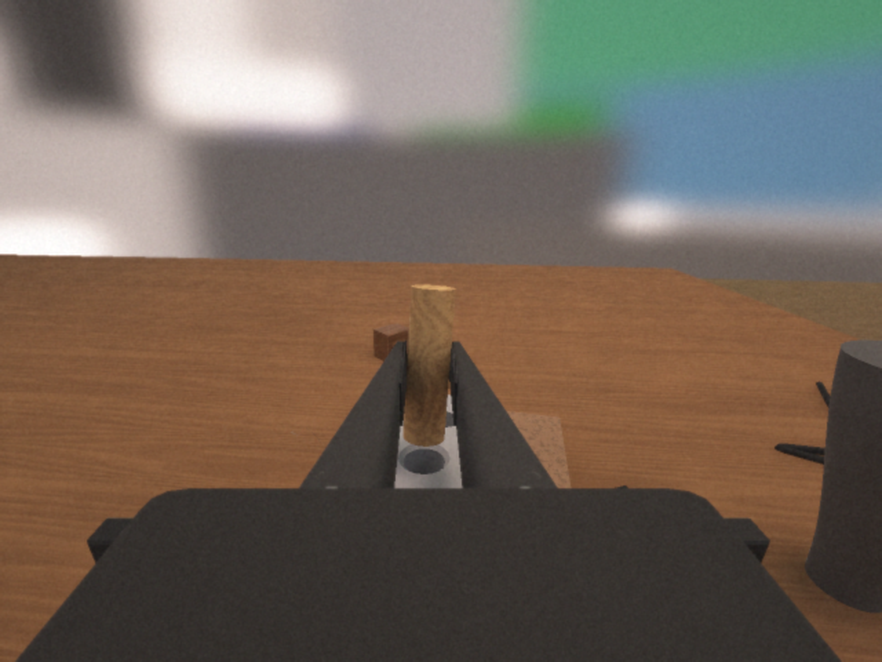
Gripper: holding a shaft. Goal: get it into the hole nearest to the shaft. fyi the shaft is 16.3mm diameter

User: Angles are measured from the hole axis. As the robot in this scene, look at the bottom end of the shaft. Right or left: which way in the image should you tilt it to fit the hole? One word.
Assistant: right

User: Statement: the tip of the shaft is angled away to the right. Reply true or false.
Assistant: false

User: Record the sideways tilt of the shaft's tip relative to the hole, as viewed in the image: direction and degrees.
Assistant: Left, 3°

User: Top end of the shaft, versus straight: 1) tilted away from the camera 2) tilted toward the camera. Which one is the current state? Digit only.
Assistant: 1

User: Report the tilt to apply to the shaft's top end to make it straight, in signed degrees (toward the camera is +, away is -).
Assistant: +7°

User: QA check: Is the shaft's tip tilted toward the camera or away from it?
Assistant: The tip is tilted 7° toward the camera.

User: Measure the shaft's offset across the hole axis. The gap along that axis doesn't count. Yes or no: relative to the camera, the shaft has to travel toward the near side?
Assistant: No

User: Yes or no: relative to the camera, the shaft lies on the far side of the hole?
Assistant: No
